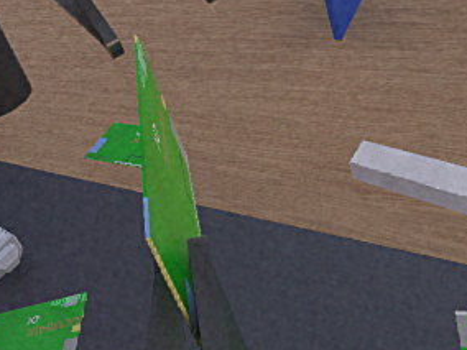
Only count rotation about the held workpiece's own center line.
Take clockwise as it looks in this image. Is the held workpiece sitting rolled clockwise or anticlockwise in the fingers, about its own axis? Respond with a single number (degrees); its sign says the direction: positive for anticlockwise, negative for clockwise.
13
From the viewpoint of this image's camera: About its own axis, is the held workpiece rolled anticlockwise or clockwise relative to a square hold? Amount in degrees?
Anticlockwise, 13°
